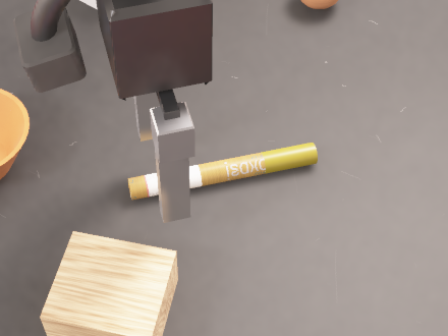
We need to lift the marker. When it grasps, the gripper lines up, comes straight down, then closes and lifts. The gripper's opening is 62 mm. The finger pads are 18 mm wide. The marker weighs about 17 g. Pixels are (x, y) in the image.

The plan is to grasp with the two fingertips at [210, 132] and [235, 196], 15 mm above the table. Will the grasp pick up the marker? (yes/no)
no
